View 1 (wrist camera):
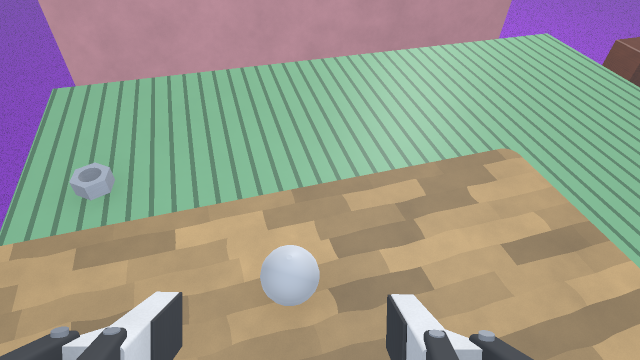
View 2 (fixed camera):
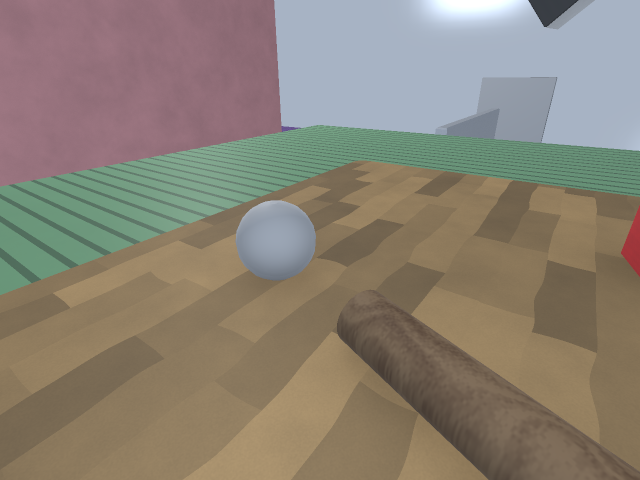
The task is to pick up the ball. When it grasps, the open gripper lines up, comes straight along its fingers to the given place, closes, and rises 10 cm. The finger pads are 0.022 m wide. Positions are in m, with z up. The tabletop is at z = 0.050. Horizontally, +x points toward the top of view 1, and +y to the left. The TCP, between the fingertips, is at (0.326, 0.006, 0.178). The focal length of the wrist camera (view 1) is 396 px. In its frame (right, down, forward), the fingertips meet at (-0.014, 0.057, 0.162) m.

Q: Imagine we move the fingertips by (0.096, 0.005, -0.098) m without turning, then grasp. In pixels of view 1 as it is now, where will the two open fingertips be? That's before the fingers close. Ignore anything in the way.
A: (236, 263) and (346, 264)

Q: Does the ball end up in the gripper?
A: Yes
